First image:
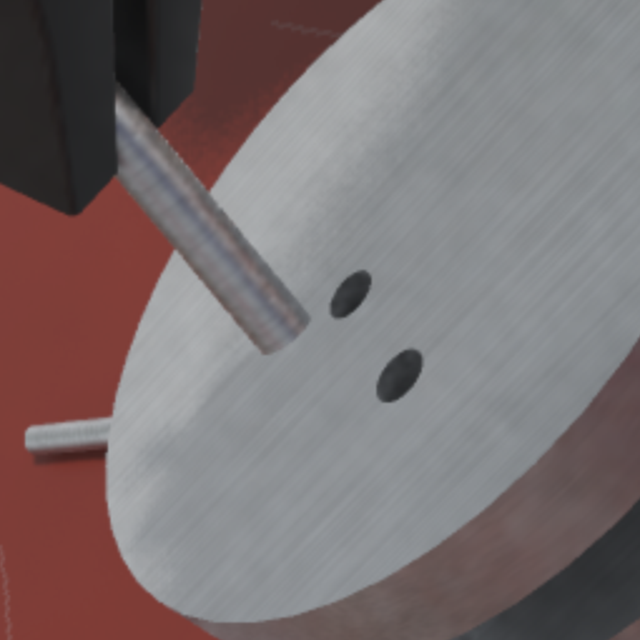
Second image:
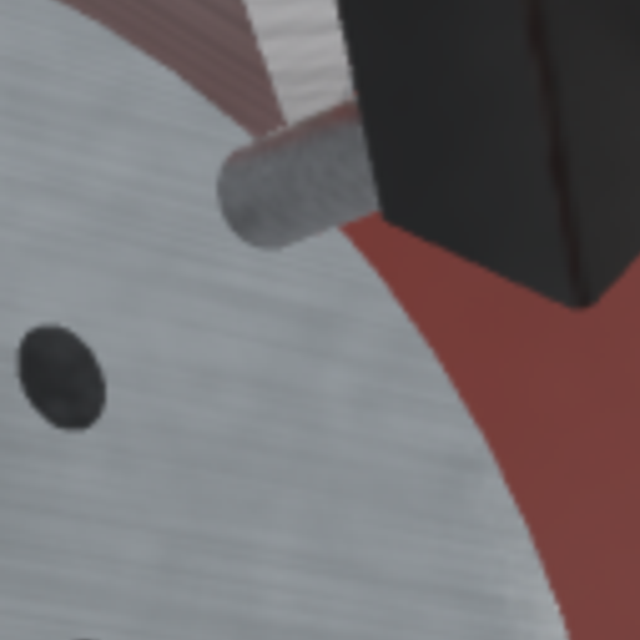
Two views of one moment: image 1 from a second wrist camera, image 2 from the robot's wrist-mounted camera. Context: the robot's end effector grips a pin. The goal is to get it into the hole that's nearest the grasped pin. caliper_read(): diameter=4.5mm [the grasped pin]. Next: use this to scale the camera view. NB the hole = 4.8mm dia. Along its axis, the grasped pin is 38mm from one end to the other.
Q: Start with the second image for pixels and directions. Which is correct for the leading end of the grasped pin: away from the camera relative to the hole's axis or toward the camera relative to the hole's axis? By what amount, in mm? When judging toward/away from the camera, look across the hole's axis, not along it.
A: away, 3.4 mm
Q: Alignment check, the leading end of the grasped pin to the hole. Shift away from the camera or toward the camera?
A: toward
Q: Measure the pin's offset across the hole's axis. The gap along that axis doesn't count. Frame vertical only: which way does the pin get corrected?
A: Toward the bottom
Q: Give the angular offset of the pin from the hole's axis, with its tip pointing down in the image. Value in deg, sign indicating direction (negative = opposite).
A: -4
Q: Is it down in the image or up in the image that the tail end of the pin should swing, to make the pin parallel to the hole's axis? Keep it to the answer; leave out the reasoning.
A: up
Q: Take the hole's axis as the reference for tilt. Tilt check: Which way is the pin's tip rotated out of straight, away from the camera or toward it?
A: The tip is rotated 16° away from the camera.
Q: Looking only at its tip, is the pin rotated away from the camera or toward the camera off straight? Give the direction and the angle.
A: Away from the camera, 16°
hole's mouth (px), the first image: (399, 375)
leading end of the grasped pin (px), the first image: (285, 334)
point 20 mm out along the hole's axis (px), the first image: (203, 233)
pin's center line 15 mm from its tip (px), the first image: (156, 178)
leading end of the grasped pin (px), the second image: (264, 196)
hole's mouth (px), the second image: (61, 377)
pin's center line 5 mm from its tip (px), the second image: (329, 169)
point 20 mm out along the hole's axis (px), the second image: (392, 196)
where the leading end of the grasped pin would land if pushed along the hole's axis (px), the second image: (82, 299)
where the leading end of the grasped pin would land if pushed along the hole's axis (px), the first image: (400, 416)
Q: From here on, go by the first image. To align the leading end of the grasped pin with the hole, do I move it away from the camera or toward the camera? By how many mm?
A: away, 3.4 mm
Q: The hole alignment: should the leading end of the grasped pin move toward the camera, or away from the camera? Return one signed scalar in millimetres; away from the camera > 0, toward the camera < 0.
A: 3.4
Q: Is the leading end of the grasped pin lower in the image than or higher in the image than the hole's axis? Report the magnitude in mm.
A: lower, 2.4 mm
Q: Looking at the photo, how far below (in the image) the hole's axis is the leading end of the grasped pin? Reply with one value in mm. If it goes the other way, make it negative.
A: 2.4
